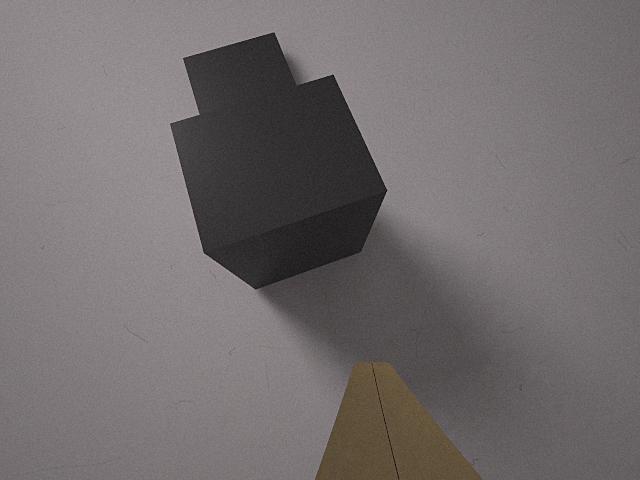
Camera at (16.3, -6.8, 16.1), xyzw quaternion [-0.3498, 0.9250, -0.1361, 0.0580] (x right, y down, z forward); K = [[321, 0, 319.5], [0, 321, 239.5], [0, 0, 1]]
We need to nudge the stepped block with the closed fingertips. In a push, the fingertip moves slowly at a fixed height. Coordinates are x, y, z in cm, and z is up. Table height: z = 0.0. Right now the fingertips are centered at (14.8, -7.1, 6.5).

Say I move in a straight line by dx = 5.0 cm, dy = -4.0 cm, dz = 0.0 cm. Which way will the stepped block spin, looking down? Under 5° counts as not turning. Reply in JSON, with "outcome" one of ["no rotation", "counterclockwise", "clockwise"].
{"outcome": "counterclockwise"}
